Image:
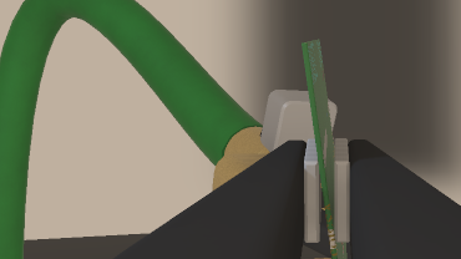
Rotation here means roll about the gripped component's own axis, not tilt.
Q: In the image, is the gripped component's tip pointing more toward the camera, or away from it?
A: away

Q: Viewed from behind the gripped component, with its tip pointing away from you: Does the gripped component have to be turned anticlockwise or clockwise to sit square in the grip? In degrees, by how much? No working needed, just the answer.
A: clockwise, 7°

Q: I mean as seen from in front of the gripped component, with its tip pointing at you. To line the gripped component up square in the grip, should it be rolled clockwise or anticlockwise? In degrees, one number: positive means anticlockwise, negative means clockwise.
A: 7
